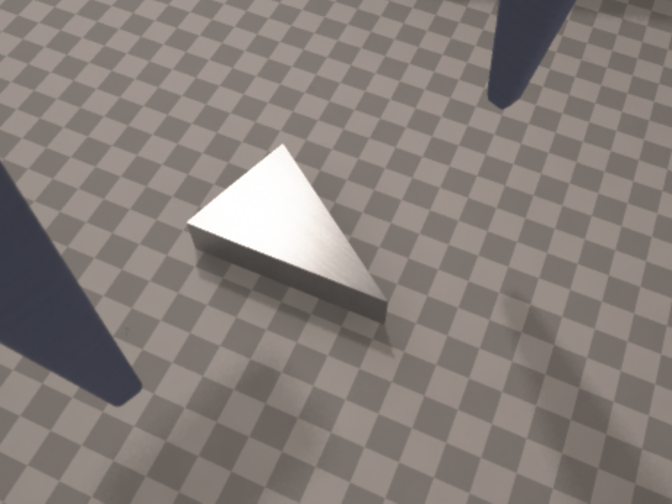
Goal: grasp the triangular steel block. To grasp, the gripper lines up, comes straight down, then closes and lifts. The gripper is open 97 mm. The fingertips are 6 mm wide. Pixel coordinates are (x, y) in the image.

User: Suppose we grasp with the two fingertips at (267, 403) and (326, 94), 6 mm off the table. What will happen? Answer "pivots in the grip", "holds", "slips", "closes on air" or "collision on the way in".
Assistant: holds
